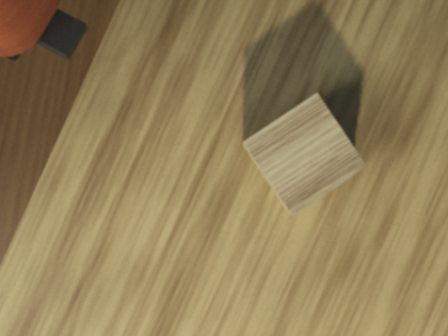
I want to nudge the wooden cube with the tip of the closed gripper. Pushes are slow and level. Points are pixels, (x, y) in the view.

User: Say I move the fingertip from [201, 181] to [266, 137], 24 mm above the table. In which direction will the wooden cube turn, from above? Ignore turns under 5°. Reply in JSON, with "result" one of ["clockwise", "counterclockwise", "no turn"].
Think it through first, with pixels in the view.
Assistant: In the view, it goes mostly right.
The center of mass is at [301, 155].
The push's line passes above the center of mass.
Pushing right, above the center of mass, turns it clockwise.
Answer: {"result": "clockwise"}
